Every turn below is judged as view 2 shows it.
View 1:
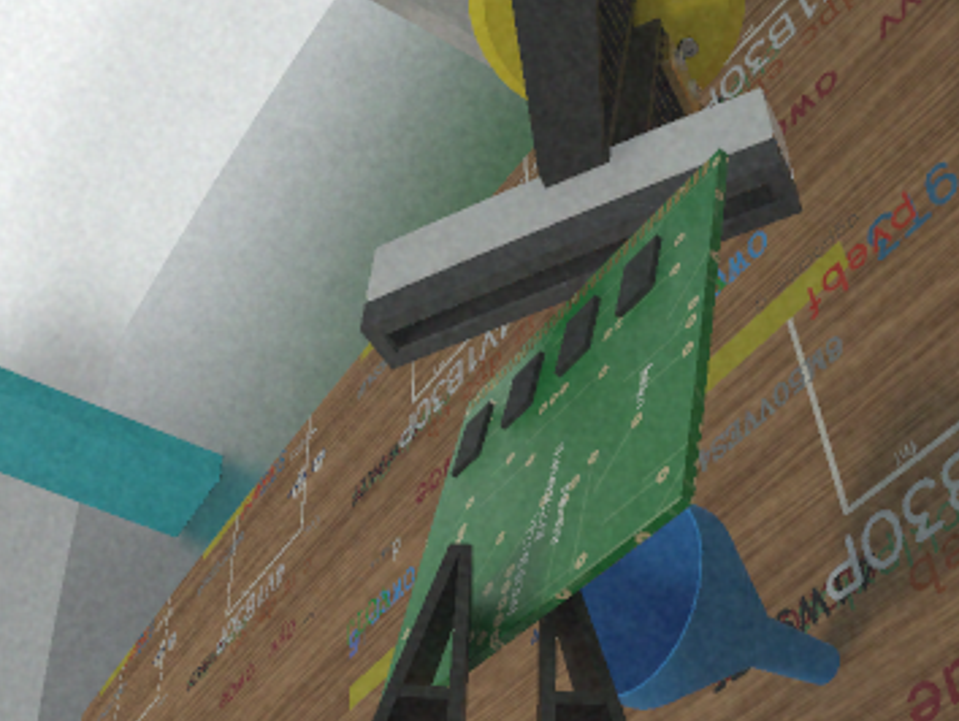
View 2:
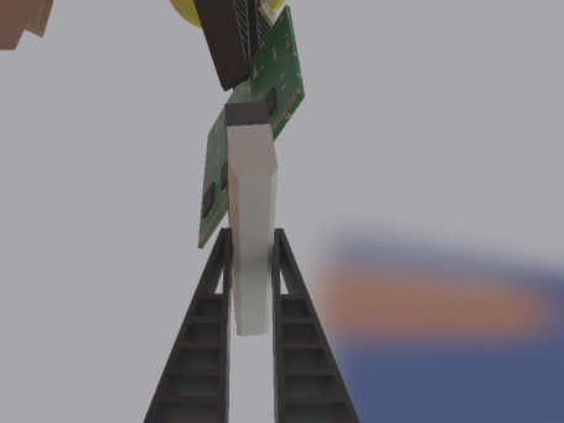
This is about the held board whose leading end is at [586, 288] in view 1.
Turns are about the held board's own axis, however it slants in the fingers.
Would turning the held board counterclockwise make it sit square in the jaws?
no
